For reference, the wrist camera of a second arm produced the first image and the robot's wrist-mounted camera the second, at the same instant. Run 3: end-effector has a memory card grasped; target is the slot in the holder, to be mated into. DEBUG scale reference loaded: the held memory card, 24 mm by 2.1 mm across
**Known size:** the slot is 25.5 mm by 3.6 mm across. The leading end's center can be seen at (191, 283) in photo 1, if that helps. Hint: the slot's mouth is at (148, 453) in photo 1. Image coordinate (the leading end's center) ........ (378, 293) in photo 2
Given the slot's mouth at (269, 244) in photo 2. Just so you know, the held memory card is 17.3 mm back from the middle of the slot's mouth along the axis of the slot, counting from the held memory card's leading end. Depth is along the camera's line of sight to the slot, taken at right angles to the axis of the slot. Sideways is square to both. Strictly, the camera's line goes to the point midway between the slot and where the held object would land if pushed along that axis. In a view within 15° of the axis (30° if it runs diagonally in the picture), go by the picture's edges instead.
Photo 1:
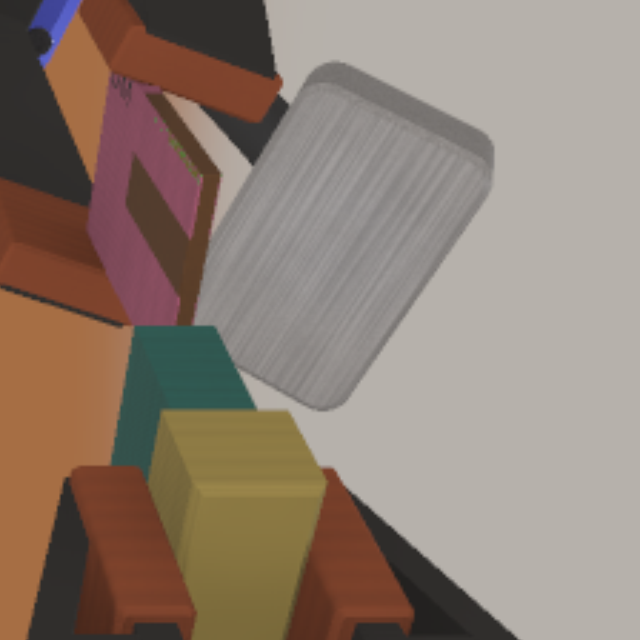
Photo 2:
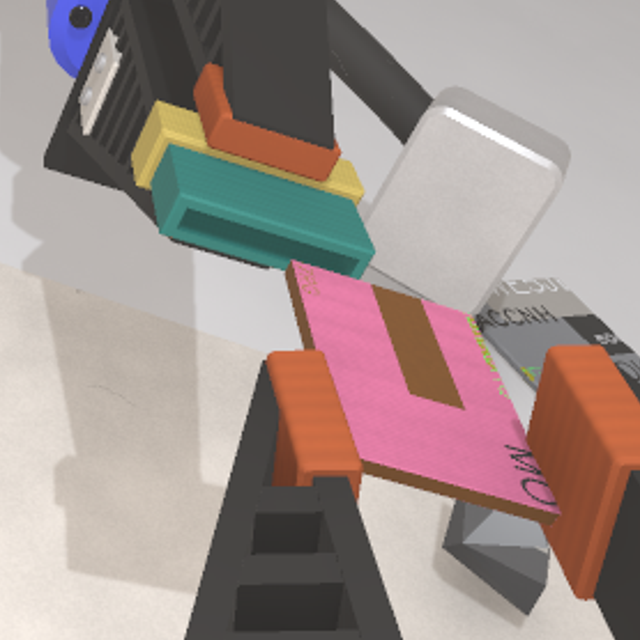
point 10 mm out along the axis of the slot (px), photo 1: (122, 389)
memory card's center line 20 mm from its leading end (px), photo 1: (135, 190)
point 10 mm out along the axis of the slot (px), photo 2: (283, 288)
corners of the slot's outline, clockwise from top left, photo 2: (187, 207), (360, 259), (348, 280), (176, 229)
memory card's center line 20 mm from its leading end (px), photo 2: (419, 406)
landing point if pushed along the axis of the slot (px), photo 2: (344, 215)
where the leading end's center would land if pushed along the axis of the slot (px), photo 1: (245, 386)
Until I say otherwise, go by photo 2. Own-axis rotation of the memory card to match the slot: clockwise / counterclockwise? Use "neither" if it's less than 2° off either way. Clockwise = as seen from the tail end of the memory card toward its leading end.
neither
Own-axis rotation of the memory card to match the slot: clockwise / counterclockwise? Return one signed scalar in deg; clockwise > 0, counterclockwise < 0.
0
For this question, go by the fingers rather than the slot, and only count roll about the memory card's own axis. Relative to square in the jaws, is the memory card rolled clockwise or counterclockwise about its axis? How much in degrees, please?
20° clockwise
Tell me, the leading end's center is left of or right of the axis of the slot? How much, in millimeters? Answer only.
11 mm right
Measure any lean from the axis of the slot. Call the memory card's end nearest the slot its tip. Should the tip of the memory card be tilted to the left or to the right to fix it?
The tip should be tilted to the left.
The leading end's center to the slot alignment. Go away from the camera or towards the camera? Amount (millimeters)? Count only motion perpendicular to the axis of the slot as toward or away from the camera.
0 mm
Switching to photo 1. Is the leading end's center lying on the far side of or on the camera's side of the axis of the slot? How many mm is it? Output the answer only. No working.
3 mm to the camera's side
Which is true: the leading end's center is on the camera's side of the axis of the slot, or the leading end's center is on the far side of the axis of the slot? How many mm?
3 mm to the camera's side
